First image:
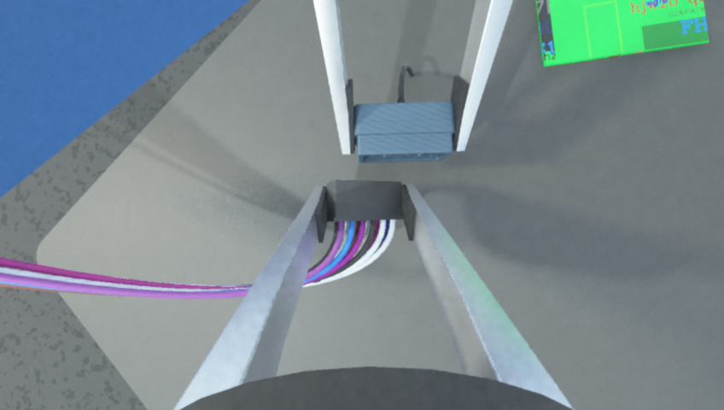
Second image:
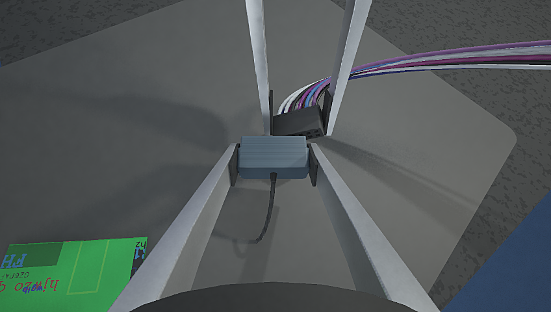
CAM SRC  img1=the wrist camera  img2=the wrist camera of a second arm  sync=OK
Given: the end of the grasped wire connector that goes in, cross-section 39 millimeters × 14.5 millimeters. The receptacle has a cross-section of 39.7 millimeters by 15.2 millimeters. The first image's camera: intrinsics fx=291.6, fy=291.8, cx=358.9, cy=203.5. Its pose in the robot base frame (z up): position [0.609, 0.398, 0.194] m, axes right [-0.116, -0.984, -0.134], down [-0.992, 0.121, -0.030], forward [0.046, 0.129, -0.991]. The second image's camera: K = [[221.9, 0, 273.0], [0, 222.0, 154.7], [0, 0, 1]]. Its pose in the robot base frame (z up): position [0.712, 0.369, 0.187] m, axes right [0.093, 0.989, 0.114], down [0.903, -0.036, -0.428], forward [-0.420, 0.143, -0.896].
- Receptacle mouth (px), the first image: x=402, y=158
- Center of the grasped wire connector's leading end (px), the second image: x=298, y=137
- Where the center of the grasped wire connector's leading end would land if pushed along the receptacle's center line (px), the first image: x=363, y=163
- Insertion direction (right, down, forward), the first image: [-0.02, -1.00, 0.06]
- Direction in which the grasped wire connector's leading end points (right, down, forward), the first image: [-0.03, -1.00, 0.06]
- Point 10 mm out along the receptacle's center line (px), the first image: x=403, y=177
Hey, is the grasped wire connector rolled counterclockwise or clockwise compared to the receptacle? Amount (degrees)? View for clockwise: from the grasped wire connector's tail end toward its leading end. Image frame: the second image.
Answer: 24° clockwise
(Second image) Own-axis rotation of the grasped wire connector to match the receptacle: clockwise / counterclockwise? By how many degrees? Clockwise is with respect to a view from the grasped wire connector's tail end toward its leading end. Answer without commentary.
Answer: 24° counterclockwise
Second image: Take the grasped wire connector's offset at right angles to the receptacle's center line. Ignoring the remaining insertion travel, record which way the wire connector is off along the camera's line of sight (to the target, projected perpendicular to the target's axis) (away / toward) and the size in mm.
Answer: Away, 12.7 mm
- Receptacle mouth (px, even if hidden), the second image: x=273, y=142
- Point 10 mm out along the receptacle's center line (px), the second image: x=273, y=130
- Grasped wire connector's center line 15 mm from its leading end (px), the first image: x=365, y=210
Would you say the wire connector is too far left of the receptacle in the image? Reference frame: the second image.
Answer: No
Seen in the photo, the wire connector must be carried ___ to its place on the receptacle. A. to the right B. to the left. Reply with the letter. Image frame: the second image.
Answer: B
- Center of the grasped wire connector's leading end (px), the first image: x=364, y=182
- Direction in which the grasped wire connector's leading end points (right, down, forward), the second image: [0.01, 0.91, -0.41]
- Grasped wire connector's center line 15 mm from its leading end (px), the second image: x=297, y=121
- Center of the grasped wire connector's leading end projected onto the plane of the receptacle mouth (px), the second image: x=298, y=149
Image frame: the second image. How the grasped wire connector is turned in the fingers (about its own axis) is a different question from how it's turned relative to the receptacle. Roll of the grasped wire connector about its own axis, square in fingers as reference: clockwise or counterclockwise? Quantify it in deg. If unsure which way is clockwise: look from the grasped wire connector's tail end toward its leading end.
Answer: 24° clockwise
